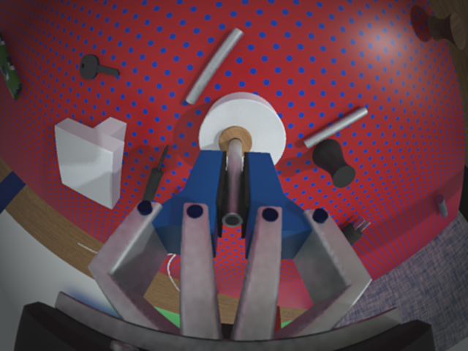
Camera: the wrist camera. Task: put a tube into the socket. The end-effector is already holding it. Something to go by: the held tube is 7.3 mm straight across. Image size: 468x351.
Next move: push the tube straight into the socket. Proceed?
Yes. It's lined up and straight, so guide it straight in.

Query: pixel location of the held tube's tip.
[235, 144]

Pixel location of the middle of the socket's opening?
[235, 143]

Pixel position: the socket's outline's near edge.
[235, 137]

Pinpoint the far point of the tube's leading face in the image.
[235, 150]

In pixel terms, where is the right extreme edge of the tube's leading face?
[241, 144]

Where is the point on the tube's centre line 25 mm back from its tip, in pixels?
[234, 168]

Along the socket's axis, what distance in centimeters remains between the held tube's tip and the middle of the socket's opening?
0.11 cm

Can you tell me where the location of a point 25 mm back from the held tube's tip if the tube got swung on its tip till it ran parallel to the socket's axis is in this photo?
[234, 168]

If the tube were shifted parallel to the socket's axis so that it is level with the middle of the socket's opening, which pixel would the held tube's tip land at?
[235, 143]
